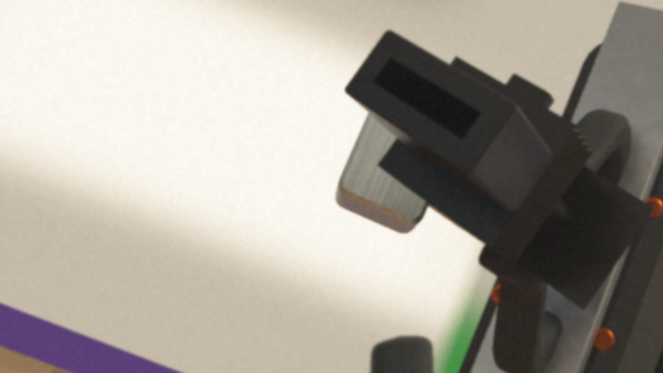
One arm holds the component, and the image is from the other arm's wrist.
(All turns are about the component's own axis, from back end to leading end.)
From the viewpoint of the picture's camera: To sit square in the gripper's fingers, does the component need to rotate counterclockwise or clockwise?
counterclockwise
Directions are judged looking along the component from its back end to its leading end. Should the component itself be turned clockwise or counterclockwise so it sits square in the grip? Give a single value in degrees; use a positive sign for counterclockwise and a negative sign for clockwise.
-13.4
